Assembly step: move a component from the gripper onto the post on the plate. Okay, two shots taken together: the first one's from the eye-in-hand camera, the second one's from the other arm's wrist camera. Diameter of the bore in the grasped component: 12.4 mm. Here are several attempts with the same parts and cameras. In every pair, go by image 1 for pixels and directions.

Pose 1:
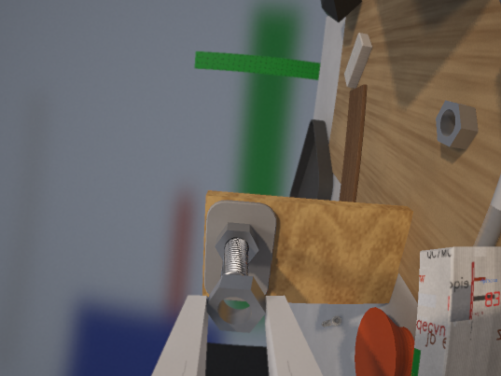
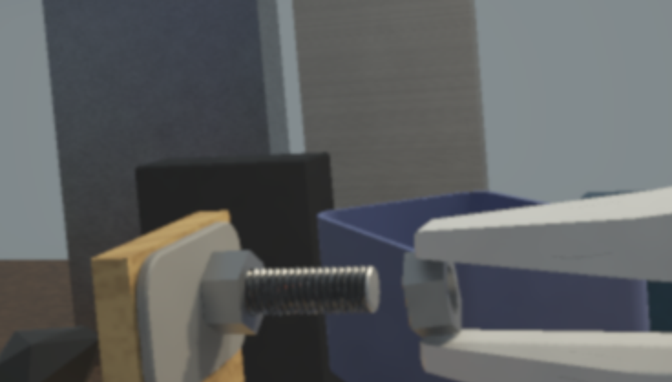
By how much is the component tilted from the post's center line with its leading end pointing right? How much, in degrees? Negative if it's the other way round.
+6

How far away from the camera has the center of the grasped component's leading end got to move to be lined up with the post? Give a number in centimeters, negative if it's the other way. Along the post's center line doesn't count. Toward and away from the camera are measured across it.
+0.07

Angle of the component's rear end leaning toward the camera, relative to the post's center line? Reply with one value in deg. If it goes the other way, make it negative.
+2

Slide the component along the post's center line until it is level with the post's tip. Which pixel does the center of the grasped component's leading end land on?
[238, 282]

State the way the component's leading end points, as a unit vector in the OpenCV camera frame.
[0.07, -0.22, 0.97]

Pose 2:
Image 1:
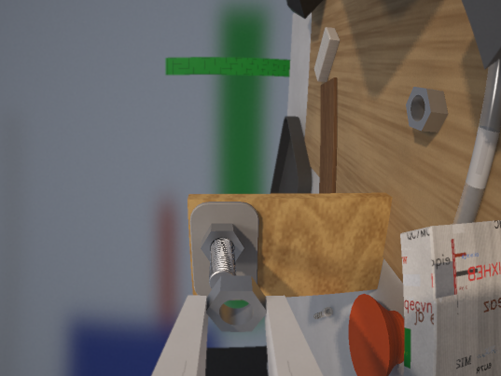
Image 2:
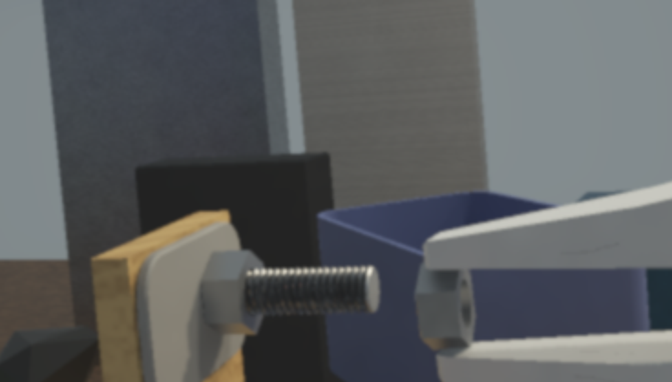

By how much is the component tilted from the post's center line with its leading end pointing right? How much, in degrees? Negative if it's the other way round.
+3

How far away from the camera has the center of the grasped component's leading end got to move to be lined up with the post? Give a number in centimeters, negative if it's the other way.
+0.16

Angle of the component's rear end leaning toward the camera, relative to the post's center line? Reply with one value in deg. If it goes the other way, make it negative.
-1

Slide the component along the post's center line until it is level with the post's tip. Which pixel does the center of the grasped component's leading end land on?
[234, 279]

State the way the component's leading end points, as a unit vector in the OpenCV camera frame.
[-0.06, -0.28, 0.96]

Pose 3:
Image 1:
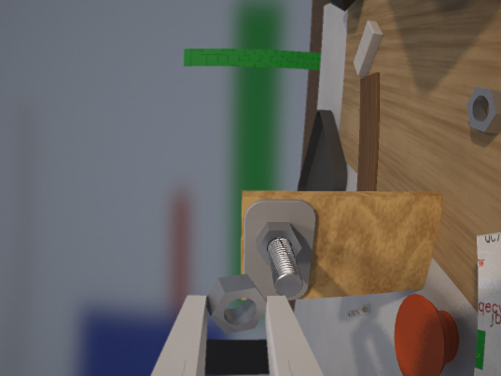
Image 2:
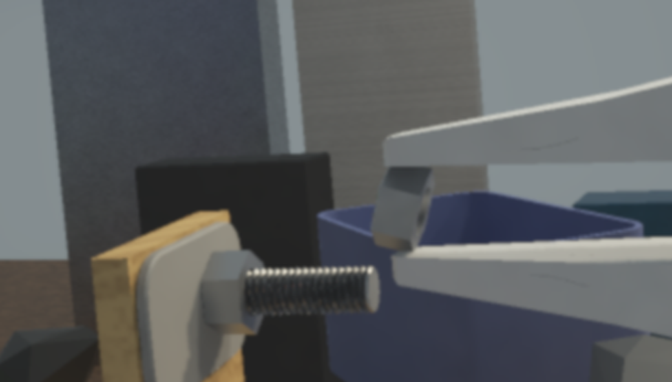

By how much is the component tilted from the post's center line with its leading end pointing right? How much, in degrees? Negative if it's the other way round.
-16

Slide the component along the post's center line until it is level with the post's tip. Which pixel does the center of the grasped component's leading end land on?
[232, 289]

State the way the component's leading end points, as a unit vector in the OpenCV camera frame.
[-0.34, -0.27, 0.90]

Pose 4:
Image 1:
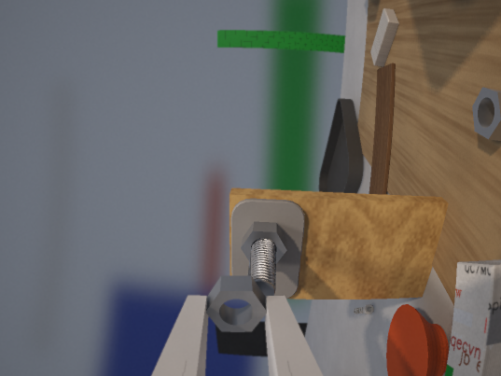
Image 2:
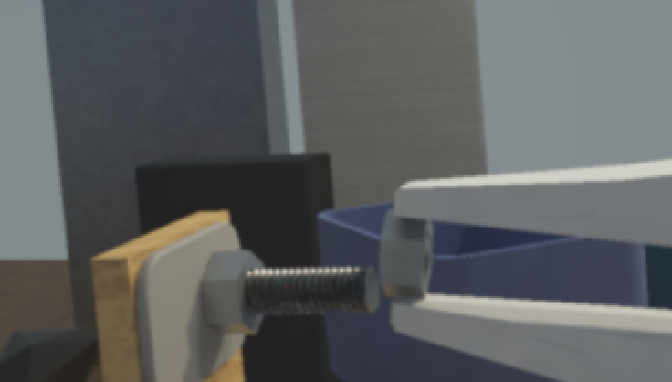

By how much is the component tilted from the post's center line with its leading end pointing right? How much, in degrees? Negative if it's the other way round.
-6

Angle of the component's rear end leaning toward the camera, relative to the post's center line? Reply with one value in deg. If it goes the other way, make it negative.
+4

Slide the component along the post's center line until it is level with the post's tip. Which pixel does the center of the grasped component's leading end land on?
[237, 289]

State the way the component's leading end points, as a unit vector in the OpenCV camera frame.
[-0.06, -0.28, 0.96]

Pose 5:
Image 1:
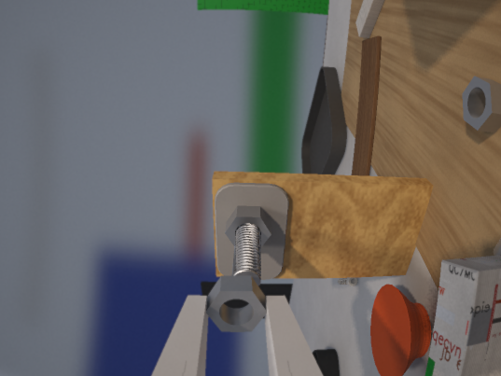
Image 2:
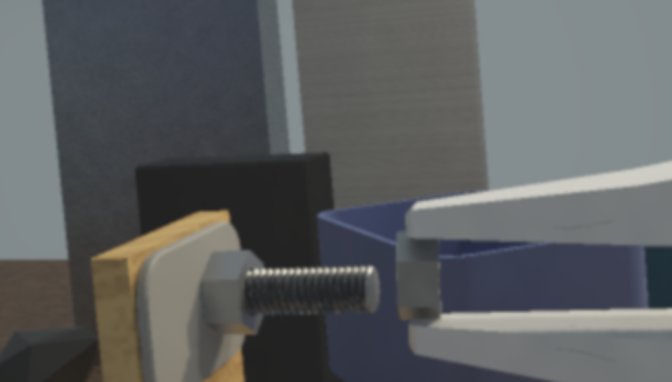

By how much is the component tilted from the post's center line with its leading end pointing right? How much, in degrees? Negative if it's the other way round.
-3

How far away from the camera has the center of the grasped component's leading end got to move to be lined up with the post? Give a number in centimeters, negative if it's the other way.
-0.16

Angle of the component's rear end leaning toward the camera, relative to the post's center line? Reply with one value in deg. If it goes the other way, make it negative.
+10

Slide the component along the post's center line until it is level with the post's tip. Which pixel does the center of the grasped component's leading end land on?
[237, 283]

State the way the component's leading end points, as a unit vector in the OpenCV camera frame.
[-0.06, -0.28, 0.96]
